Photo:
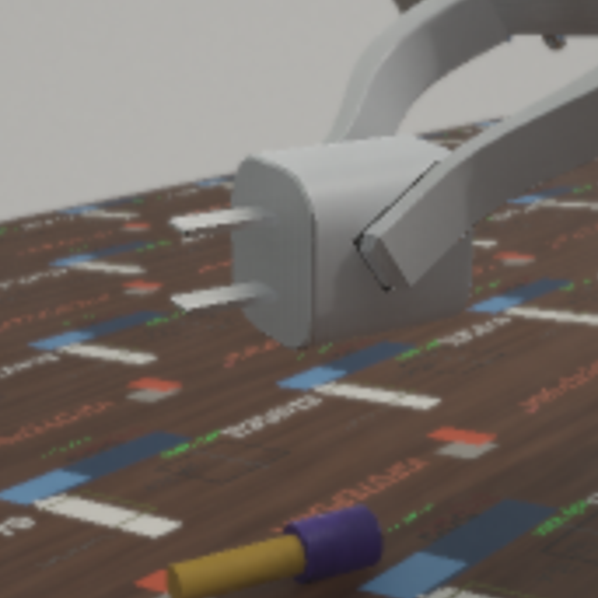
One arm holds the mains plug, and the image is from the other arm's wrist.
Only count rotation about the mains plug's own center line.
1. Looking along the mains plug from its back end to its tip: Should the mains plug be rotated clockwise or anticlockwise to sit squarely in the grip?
clockwise
